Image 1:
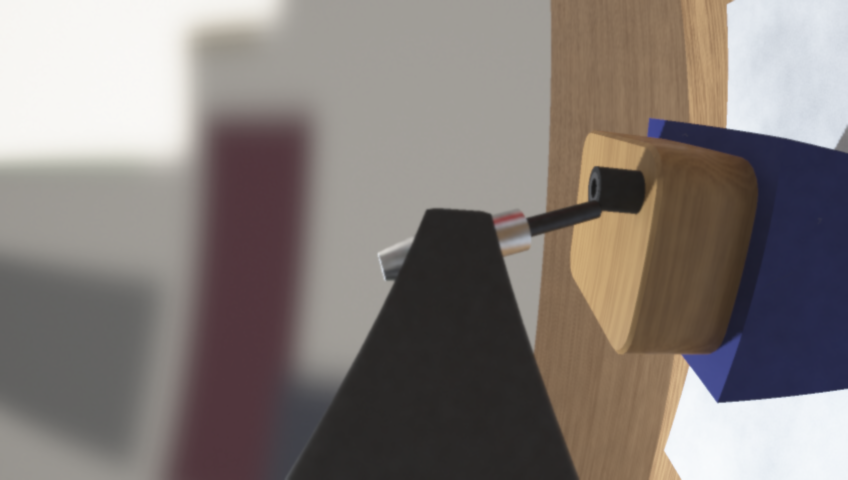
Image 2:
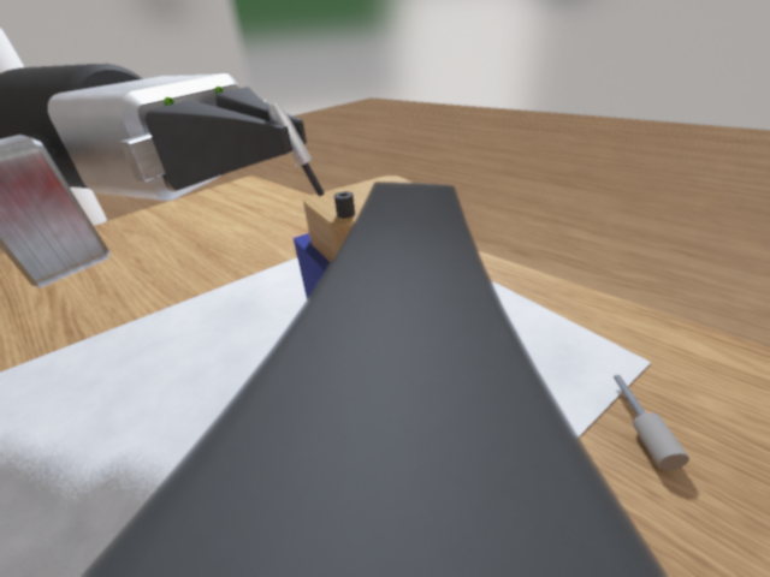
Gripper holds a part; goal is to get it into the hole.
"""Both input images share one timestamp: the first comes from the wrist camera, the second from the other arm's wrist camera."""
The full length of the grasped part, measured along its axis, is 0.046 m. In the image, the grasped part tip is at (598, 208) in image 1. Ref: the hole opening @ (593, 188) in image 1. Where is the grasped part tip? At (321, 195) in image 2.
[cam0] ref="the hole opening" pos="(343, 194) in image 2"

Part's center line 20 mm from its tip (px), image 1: (512, 231)
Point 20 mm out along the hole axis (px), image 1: (509, 181)
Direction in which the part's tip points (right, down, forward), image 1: [0.96, -0.25, 0.14]
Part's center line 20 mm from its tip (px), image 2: (301, 159)
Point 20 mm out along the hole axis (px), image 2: (338, 156)
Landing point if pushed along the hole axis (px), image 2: (322, 198)
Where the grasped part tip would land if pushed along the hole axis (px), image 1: (606, 209)

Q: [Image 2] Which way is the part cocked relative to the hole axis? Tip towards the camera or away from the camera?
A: Towards

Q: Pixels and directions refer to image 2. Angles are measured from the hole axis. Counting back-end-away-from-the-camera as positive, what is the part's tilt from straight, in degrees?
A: 8 degrees

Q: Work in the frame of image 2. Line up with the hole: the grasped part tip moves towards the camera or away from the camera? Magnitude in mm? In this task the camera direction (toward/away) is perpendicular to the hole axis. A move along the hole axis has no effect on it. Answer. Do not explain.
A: 1.9 mm away

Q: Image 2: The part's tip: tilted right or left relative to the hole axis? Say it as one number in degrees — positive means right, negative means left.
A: 21

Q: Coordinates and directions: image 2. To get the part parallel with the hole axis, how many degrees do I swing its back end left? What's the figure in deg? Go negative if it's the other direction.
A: -21

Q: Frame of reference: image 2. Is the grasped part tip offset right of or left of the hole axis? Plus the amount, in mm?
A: 11.1 mm left
